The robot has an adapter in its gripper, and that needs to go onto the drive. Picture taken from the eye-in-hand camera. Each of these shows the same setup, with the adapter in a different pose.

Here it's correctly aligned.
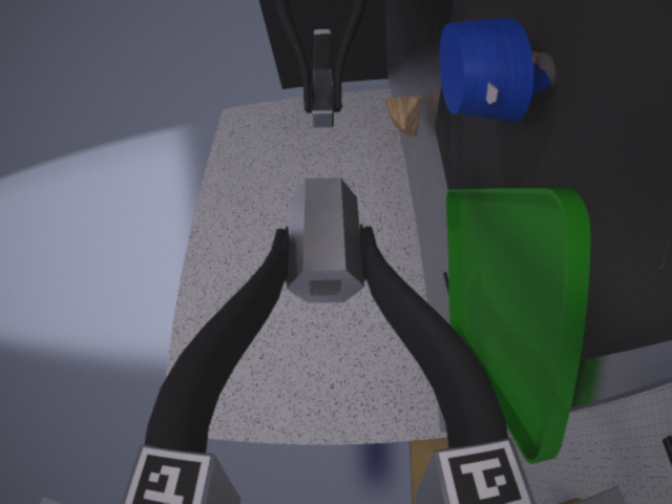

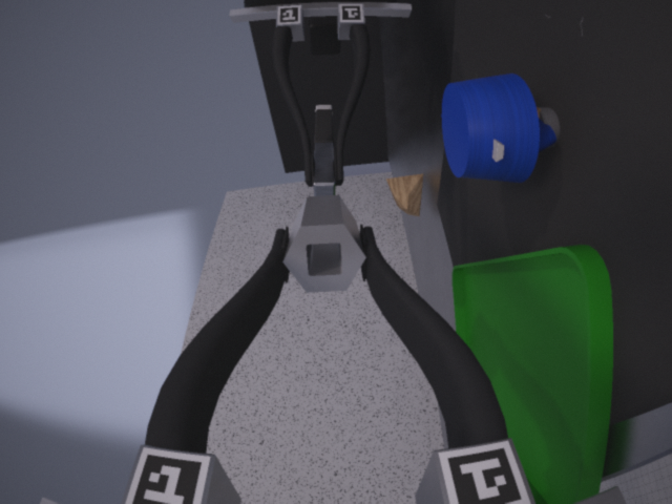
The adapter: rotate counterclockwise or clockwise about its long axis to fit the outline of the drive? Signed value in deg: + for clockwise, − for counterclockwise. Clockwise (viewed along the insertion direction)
1
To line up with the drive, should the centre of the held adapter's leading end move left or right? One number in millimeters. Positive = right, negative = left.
0
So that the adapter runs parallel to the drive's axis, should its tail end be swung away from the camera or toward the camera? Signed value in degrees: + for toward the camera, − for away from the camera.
-21
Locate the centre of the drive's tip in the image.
(324, 193)
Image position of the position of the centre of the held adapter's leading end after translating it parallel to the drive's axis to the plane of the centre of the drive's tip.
(324, 186)

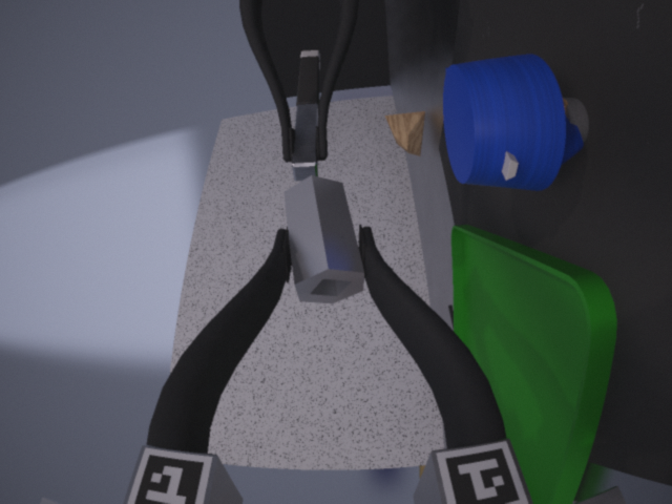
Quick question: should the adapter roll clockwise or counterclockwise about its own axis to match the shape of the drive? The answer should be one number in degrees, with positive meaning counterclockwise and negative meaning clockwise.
29
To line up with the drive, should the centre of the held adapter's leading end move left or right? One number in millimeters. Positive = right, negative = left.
-5
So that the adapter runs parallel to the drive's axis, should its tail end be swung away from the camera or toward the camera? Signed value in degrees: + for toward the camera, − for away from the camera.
1
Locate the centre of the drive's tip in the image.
(305, 173)
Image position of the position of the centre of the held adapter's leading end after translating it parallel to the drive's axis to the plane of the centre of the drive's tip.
(314, 172)

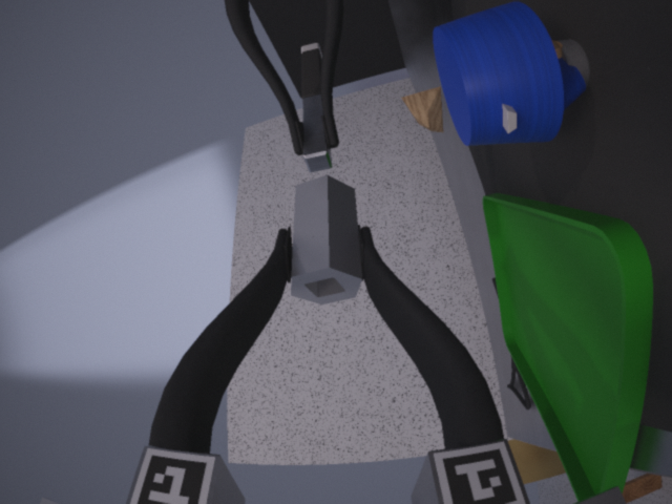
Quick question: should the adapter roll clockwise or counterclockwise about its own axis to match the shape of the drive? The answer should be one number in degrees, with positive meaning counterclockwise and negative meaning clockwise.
-11
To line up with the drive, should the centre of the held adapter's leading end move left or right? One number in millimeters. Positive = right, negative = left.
-2
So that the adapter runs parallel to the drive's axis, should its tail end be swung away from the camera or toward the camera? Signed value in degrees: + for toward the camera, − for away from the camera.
0
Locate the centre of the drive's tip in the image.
(318, 163)
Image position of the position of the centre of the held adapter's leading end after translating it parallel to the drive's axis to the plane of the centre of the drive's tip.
(321, 167)

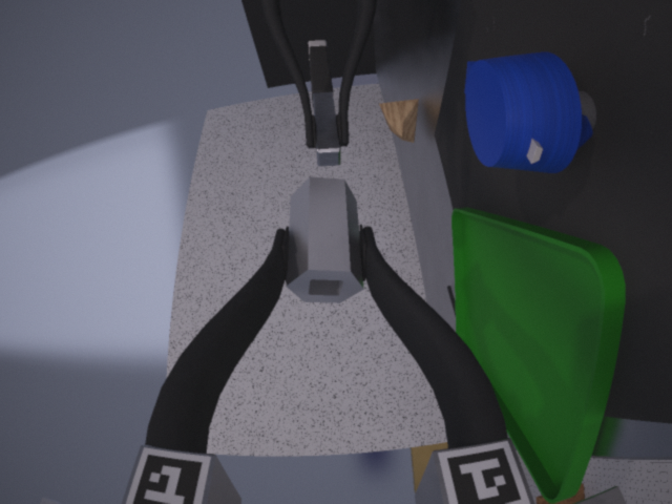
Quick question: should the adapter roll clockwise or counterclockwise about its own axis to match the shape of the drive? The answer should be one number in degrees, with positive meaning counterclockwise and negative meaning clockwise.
8
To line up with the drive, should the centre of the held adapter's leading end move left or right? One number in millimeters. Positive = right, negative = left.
4
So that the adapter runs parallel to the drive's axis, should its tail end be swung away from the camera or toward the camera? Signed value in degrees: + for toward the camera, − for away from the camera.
-2
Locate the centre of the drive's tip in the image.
(329, 159)
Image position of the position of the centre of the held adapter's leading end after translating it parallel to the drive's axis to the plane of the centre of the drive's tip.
(320, 158)

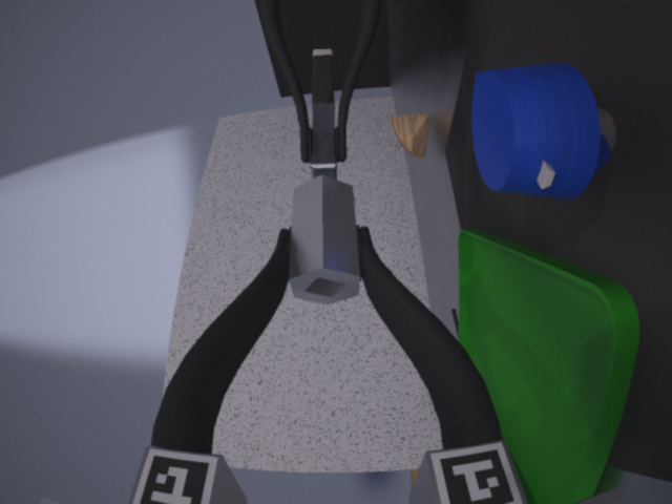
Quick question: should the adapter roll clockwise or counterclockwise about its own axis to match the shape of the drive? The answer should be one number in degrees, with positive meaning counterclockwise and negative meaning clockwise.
29
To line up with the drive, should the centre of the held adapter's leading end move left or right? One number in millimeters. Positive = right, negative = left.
0
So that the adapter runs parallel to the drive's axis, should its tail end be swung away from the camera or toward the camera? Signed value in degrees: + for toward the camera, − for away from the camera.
0
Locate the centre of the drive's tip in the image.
(324, 175)
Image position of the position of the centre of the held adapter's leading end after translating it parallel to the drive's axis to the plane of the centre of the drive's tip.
(323, 179)

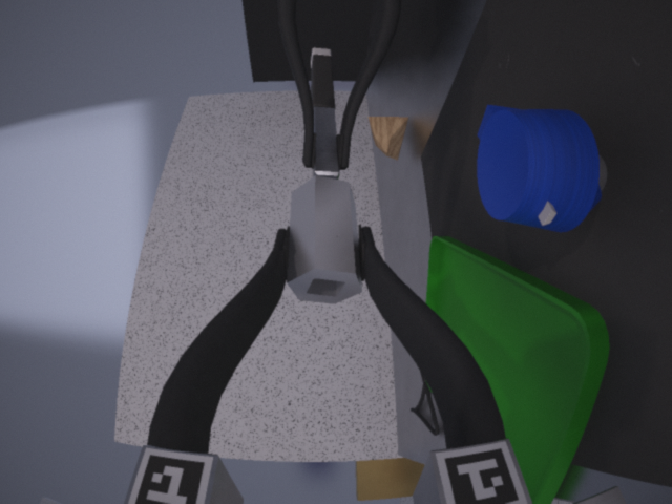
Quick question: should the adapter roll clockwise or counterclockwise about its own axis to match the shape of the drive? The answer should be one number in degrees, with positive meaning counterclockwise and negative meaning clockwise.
9
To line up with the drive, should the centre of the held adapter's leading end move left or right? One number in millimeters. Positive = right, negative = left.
1
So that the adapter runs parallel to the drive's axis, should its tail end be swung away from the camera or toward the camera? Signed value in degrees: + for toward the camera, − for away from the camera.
-2
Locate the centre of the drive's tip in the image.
(325, 182)
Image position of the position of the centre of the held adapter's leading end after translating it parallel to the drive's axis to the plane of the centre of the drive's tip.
(323, 178)
